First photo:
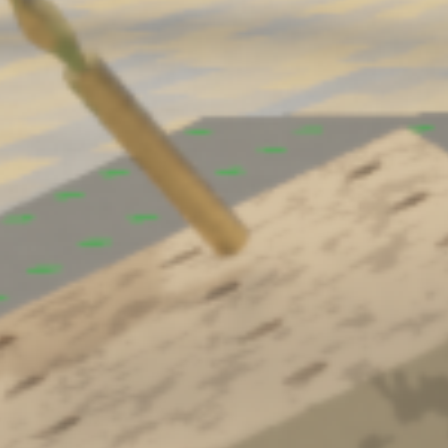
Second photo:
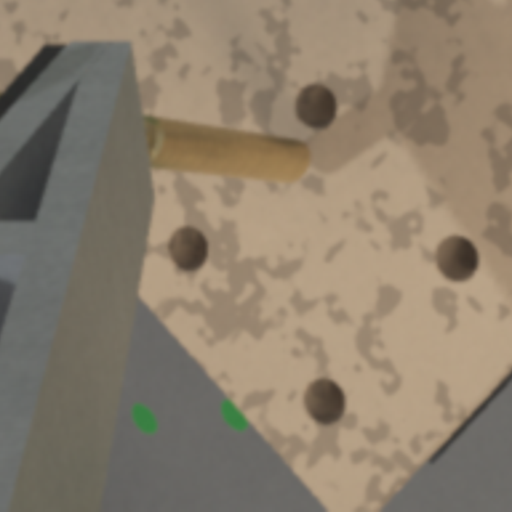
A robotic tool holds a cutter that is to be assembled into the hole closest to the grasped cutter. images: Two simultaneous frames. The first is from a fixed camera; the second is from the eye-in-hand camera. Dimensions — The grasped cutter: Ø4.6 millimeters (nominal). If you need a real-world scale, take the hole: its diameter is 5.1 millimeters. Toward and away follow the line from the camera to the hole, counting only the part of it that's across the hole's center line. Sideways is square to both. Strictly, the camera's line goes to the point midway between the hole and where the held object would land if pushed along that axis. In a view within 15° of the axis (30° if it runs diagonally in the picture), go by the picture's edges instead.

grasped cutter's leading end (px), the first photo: (235, 244)
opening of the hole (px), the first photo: (218, 292)
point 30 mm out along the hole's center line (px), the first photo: (103, 42)
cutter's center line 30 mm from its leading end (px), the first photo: (71, 56)
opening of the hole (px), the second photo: (315, 107)
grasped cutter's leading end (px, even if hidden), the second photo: (292, 161)
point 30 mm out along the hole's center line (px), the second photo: (145, 206)
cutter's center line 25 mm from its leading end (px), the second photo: (161, 143)
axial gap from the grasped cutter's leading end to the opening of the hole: 3 mm
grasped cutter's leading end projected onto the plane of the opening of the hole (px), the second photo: (309, 150)
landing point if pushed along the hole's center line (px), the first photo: (247, 271)
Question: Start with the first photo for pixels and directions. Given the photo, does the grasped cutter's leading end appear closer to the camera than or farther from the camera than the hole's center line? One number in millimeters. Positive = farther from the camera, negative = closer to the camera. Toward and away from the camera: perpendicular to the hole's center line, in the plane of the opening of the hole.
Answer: 3
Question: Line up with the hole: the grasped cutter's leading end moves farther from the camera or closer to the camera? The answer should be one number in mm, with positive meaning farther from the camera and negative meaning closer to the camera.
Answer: -3
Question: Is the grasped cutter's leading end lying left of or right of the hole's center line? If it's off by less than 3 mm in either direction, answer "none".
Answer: right
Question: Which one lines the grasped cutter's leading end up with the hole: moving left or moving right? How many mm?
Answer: left, 4 mm
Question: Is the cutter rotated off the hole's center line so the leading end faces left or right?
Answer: right
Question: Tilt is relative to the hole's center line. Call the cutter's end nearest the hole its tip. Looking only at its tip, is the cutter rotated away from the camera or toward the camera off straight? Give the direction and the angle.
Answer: Away from the camera, 17.5°
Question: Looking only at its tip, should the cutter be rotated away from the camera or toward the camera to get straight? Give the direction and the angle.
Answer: Toward the camera, 17.5°
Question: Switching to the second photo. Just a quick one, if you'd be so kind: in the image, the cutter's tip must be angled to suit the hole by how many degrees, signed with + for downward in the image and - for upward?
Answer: -19.2°
